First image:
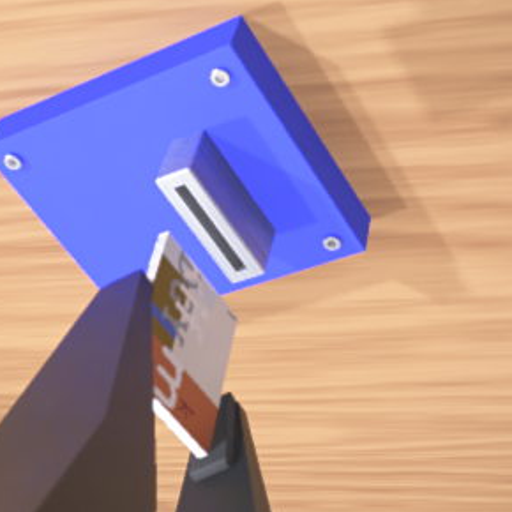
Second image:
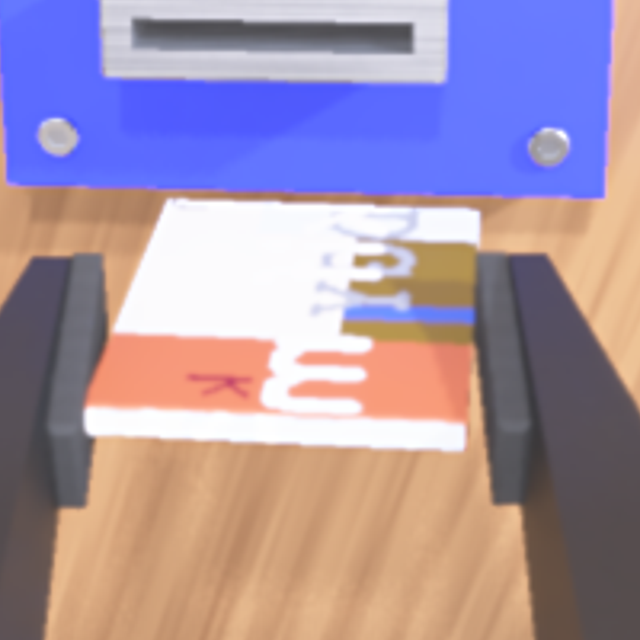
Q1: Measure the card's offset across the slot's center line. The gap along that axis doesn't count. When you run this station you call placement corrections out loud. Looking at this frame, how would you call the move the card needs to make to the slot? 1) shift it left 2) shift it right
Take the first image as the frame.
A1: 1
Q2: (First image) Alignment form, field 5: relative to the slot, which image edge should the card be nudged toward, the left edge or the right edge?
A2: Left edge
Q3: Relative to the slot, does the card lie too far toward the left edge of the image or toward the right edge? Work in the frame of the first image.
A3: It lies too far toward the right edge.
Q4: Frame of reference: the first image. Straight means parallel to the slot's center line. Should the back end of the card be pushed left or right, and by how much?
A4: Left, 2°
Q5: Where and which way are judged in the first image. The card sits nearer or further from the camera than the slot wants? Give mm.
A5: Nearer, 9.4 mm.
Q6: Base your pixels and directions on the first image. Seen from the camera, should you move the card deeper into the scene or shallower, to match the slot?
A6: Deeper
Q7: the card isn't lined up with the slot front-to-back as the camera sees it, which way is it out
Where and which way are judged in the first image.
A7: forward, toward the camera
